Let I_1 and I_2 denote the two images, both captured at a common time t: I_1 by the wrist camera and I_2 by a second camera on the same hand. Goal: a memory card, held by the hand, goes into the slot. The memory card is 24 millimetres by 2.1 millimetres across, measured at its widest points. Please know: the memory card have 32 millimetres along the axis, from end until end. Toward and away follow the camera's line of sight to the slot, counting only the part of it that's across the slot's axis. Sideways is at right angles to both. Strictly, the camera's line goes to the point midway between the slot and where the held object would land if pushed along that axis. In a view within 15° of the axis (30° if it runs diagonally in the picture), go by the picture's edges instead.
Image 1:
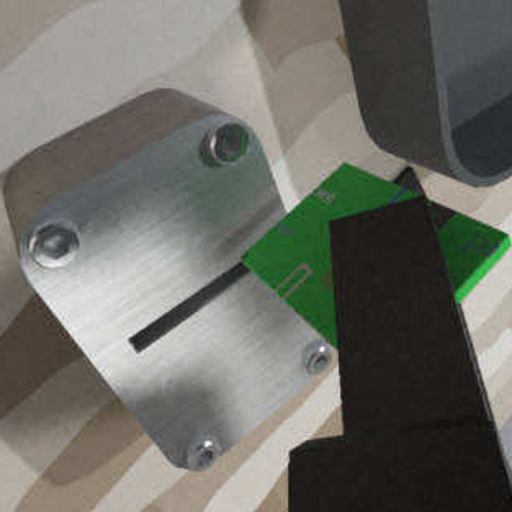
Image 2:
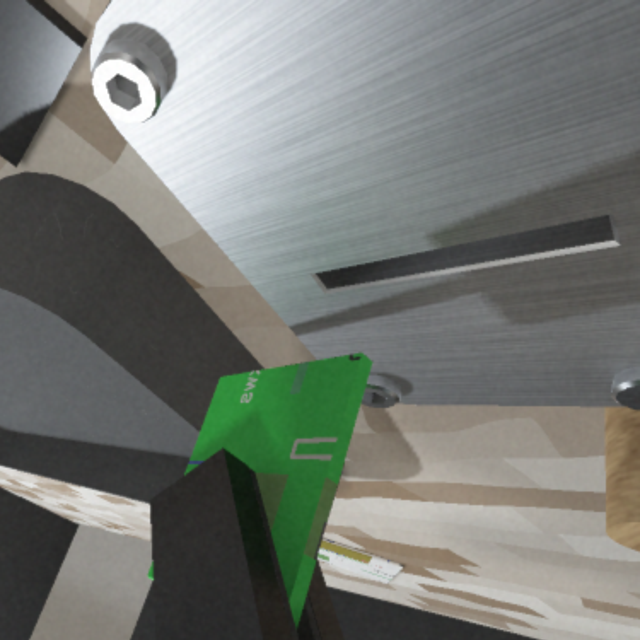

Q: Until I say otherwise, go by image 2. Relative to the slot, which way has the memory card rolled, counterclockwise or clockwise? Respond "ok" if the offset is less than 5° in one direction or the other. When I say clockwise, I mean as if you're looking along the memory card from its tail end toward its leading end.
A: Counterclockwise

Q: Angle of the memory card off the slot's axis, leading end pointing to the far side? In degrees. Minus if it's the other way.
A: -1.0

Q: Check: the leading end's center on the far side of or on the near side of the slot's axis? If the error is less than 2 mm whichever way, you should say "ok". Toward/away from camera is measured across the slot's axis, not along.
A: Far side

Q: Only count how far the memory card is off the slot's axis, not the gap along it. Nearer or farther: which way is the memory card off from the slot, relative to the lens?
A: Farther
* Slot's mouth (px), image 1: (199, 300)
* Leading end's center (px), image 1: (295, 211)
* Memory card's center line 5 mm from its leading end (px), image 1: (313, 222)
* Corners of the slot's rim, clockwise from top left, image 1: (130, 339), (255, 252), (261, 265), (138, 351)
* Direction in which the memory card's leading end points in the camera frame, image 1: [-0.52, -0.28, 0.81]
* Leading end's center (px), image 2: (286, 369)
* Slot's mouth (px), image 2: (438, 262)
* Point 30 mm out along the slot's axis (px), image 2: (359, 549)
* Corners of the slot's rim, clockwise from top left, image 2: (314, 275), (608, 218), (613, 243), (326, 291)
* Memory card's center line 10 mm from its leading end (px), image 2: (264, 435)
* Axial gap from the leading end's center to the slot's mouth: 6.0 mm
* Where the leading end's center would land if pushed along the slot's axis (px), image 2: (299, 332)
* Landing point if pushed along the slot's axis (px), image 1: (276, 199)
